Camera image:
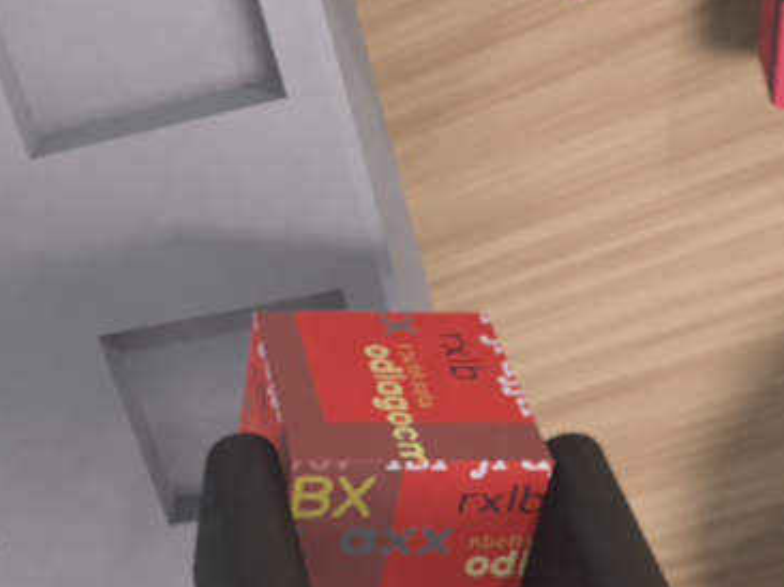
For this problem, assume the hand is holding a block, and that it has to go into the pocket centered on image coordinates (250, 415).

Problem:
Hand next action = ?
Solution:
Swing the block's rear end 14.1° left, pivoting on its leading end. Roll it 21.6° counterclockwise, as seen from its rear end. Move the block 11.2 mm left and 15.5 mm away from the camera. Then push it straight in.

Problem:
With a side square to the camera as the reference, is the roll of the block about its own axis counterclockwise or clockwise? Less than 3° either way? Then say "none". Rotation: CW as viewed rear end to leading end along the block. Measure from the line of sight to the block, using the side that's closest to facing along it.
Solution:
clockwise
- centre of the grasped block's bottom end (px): [353, 404]
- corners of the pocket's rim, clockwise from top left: [96, 335], [342, 288], [401, 493], [168, 525]
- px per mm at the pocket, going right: 8.3
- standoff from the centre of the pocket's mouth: 16.8 mm
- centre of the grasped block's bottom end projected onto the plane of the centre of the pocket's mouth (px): [362, 320]
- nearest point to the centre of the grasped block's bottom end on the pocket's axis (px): [233, 499]
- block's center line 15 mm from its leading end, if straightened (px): [343, 489]
